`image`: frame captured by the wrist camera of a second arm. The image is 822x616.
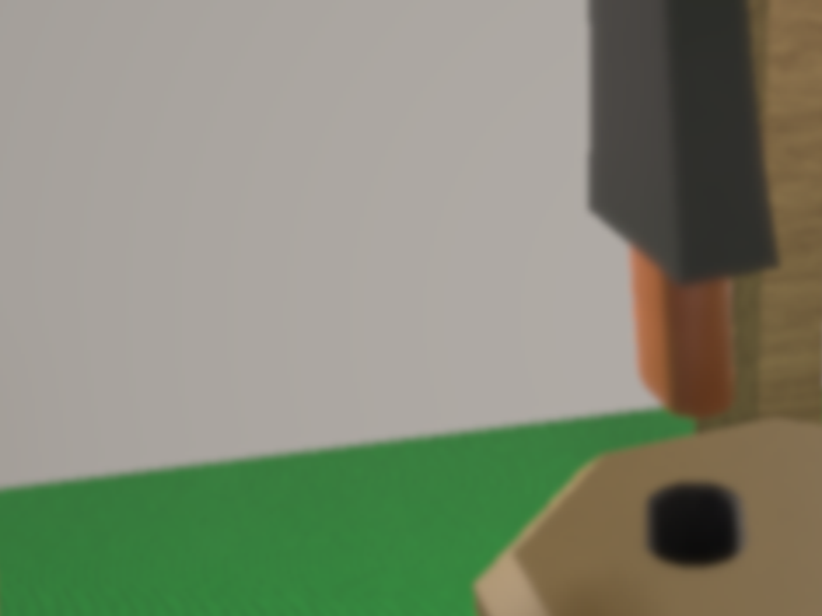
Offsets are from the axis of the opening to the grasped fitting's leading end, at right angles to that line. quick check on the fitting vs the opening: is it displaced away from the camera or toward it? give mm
away from the camera, 1.6 mm

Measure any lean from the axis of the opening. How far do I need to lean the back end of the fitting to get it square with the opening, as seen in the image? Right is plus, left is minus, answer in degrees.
2°

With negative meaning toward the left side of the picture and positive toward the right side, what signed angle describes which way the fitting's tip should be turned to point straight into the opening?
-2°

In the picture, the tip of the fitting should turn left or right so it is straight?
left

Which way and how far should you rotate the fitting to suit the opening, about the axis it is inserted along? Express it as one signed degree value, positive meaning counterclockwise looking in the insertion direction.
-22°

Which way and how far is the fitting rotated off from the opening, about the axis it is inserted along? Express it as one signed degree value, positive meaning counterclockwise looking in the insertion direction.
+22°
